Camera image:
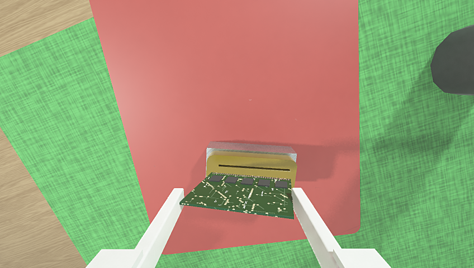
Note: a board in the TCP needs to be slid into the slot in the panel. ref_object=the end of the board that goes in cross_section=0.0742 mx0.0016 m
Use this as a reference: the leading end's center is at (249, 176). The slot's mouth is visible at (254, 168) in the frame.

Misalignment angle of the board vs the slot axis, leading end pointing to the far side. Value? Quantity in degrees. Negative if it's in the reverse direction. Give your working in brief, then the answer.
Leading end at (249, 176)
50 mm back along its center line: (237, 200)
If it were straight, that would be at (252, 207)
The difference has a component of 7.2 px to the near side
At about 1.3 px/mm, that's 7.2 / 1.3 = 5.5 mm
Its rear end leans asin(5.5 / 50) = 6° that way, so its leading end points to the far side
Answer: 6

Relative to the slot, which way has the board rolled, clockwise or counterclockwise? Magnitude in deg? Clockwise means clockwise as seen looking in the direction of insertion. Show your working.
Across its leading end, its midline runs from (213, 173) to (288, 179)
Matched to the slot, that would run from (213, 170) to (288, 182)
So it's rolled about 4° counterclockwise
Answer: 4° counterclockwise

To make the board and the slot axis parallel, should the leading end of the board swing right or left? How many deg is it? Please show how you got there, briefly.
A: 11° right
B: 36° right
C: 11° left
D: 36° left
Leading end at (249, 176)
50 mm back along its center line: (237, 200)
If it were straight, that would be at (252, 207)
The difference has a component of 14.4 px left
At about 1.45 px/mm, that's 14.4 / 1.45 = 9.9 mm
Its rear end leans asin(9.9 / 50) = 11° that way, so its leading end points right
Answer: C

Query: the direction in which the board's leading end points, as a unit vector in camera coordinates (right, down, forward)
[0.23, -0.14, 0.96]

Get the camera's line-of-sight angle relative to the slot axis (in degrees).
23

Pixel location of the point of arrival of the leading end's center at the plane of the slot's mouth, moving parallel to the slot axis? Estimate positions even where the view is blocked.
(248, 166)
